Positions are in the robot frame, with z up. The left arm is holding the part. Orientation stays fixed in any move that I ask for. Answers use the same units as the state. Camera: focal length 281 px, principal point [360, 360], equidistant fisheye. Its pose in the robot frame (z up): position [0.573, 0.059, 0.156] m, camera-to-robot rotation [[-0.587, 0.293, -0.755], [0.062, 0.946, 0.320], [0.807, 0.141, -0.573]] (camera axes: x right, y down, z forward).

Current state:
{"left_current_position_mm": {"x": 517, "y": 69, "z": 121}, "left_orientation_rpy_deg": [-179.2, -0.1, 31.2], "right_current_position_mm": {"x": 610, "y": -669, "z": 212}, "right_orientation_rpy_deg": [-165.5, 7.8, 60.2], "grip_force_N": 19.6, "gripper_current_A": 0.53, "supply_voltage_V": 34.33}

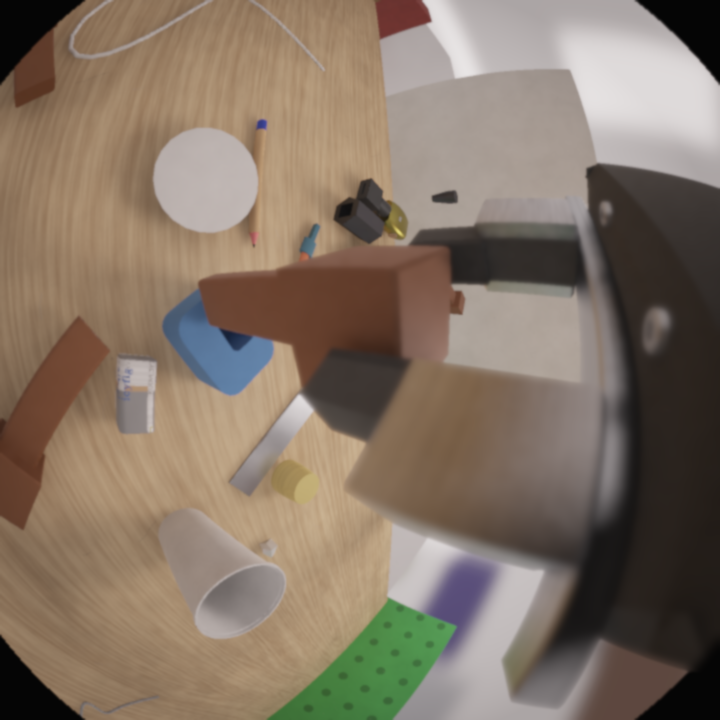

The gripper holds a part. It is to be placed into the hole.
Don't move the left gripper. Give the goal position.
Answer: {"x": 517, "y": 69, "z": 121}
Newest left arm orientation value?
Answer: [-179.2, -0.1, 31.2]
